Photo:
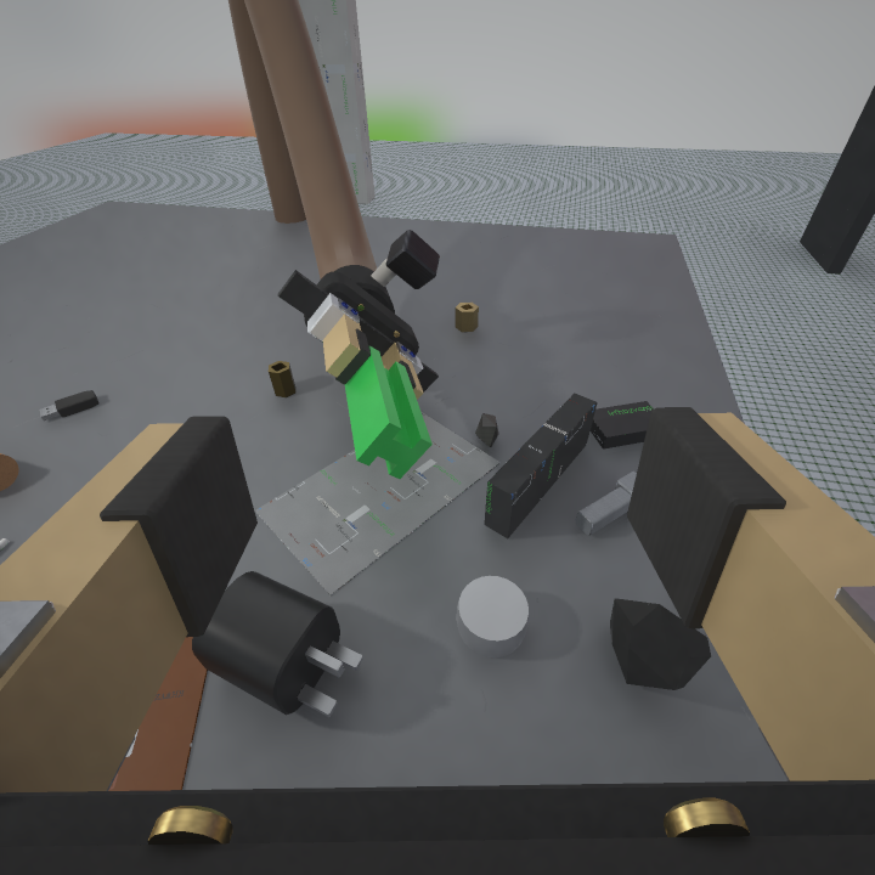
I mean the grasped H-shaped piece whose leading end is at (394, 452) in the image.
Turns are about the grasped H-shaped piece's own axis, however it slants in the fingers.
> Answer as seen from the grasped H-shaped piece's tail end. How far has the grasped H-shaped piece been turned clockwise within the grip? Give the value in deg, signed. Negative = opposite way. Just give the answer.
4
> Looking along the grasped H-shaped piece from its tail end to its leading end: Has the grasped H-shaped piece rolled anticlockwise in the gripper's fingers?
no
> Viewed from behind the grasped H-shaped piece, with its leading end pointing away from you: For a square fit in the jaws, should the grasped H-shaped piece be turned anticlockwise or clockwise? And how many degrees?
4° anticlockwise
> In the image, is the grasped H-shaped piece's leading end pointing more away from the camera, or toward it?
toward
